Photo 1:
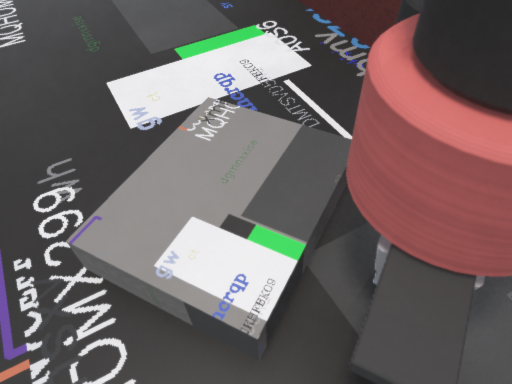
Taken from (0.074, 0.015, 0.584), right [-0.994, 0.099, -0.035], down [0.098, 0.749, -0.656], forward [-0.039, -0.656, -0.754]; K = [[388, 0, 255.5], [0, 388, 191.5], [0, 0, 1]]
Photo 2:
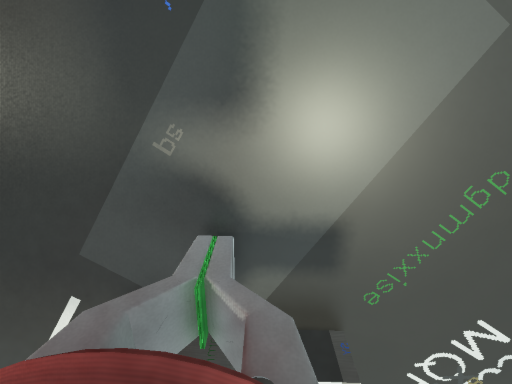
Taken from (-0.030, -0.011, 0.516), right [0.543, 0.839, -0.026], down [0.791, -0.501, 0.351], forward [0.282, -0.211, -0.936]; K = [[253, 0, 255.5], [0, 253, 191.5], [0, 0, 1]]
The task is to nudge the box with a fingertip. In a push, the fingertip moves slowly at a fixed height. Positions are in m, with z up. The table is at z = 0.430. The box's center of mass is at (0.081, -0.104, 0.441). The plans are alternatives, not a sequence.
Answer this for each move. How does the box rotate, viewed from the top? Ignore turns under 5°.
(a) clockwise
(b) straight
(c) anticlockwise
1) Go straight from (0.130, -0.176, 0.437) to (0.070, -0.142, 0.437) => a
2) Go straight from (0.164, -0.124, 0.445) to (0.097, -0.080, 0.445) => c
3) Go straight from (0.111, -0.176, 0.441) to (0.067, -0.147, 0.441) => a
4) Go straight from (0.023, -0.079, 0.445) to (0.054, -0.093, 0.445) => b
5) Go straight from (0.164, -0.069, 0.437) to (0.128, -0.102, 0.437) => a
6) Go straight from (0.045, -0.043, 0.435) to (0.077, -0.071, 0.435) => a
